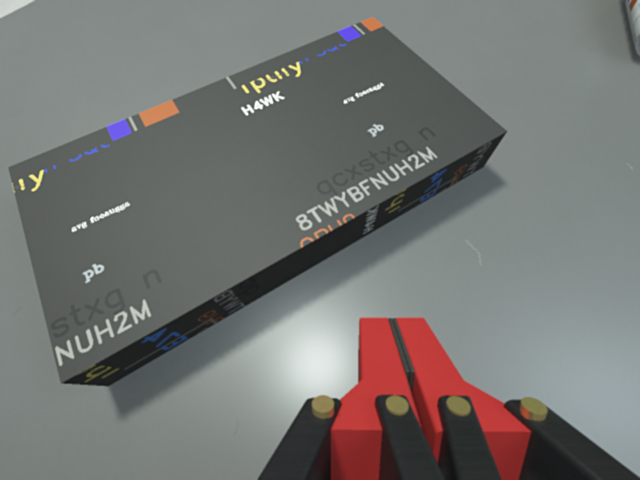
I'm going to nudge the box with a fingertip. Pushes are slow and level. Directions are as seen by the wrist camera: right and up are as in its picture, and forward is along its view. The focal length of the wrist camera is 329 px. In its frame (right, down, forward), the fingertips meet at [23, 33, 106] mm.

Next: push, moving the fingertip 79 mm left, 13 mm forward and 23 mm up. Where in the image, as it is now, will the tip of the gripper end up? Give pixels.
[164, 266]

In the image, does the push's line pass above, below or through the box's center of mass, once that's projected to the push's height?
Below it

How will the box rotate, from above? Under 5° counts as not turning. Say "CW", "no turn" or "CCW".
CW
